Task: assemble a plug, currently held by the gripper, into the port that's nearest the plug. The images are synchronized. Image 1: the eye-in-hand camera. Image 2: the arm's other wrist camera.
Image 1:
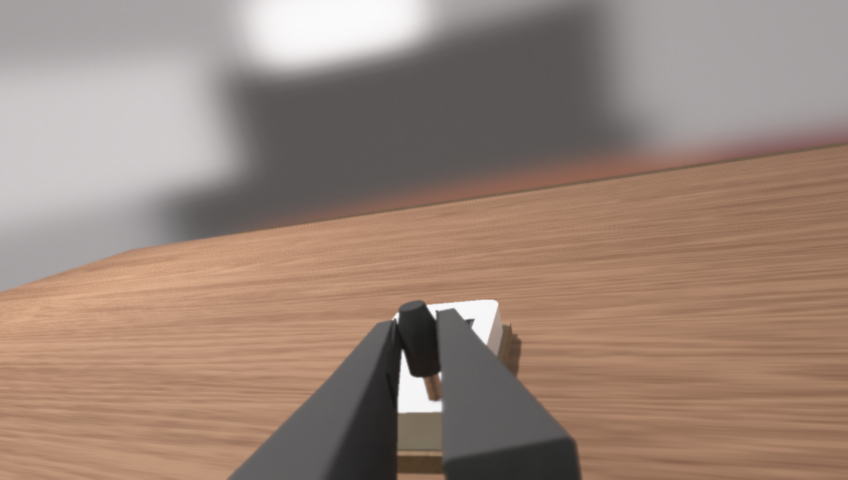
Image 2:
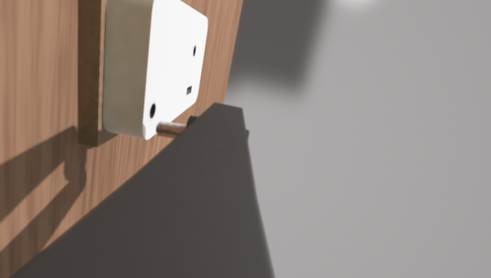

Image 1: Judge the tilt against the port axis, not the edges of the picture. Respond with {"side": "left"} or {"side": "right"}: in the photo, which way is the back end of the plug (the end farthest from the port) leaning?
{"side": "left"}

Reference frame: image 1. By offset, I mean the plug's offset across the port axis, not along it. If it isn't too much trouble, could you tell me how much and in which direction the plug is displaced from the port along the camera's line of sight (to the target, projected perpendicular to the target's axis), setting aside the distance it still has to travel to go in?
10.6 mm toward the camera

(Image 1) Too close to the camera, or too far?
Too close.

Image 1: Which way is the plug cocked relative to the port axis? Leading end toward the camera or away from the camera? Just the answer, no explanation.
Toward

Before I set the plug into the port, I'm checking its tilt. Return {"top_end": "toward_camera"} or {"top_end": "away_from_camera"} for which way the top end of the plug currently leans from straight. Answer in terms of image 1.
{"top_end": "away_from_camera"}

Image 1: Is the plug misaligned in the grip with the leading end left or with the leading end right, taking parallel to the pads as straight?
Right
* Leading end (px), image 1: [436, 398]
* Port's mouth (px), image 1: [439, 396]
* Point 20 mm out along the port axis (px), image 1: [427, 344]
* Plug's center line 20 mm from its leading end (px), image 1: [421, 341]
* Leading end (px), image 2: [157, 128]
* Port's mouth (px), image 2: [152, 110]
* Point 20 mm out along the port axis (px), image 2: [203, 121]
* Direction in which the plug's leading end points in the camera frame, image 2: [-0.99, -0.15, -0.02]
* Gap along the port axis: 6.0 mm
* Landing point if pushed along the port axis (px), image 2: [140, 124]
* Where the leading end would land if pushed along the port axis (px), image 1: [440, 414]
